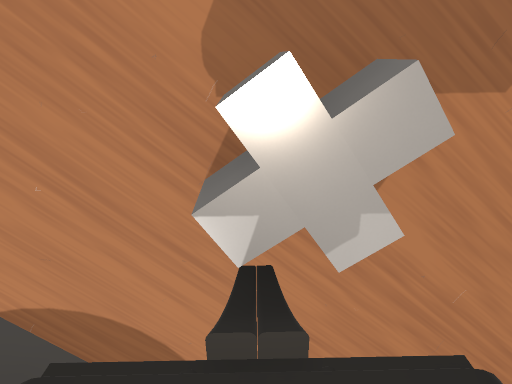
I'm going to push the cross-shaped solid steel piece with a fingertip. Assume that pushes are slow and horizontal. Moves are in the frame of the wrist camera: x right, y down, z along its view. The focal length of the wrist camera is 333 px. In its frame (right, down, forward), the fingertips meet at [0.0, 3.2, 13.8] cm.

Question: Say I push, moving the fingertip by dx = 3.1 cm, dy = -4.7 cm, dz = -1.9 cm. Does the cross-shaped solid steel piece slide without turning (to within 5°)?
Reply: No

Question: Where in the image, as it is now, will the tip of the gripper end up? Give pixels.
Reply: [343, 152]

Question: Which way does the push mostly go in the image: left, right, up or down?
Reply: up

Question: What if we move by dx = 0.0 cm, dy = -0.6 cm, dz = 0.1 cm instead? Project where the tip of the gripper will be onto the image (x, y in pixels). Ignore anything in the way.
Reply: [256, 254]

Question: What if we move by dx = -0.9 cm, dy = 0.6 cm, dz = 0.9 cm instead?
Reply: [235, 278]

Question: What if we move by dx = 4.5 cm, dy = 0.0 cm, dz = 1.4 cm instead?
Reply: [353, 262]
